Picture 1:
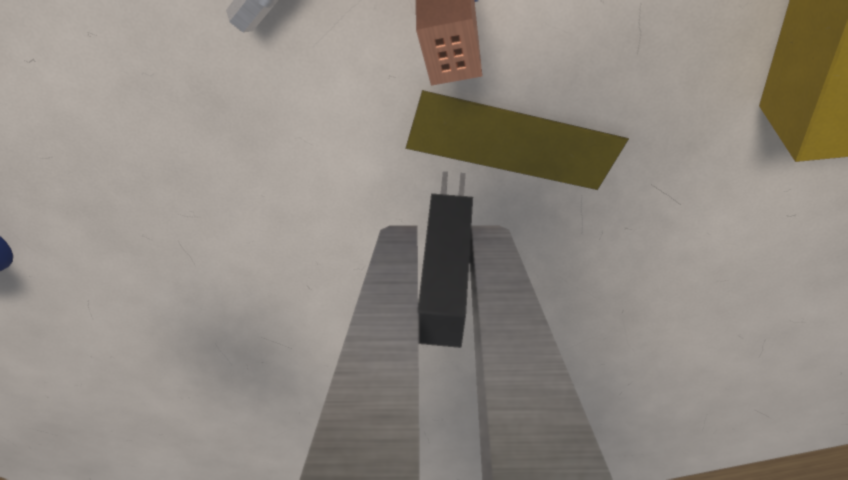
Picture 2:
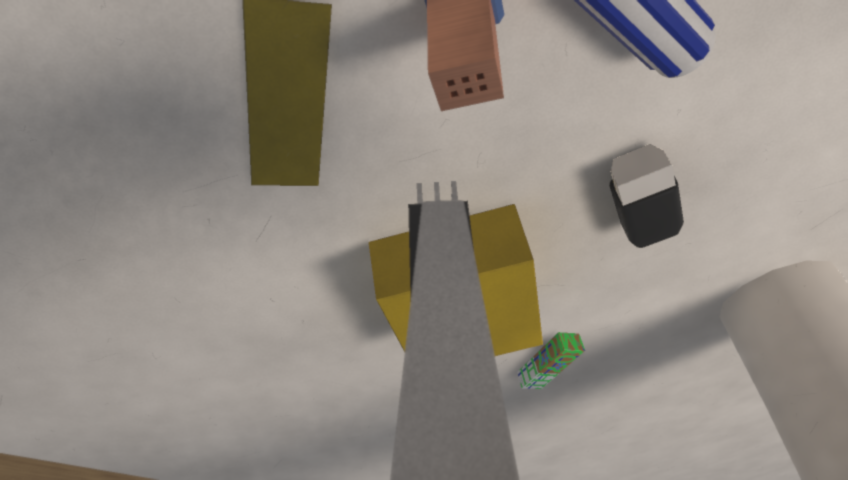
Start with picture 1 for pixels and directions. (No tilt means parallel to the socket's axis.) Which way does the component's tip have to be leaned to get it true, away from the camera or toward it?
Toward
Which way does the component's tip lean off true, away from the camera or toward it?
Away
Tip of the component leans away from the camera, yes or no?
Yes
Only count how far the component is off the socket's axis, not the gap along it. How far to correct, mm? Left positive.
-1.0 mm
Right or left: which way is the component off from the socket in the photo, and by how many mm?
Left, 1.0 mm
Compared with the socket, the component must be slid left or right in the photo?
Right
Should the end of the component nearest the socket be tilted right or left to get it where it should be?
left
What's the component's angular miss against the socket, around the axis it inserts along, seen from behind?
13 degrees clockwise
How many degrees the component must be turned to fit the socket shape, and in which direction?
13° counterclockwise
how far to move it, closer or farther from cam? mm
closer, 7.6 mm
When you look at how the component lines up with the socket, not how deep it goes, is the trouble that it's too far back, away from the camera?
Yes
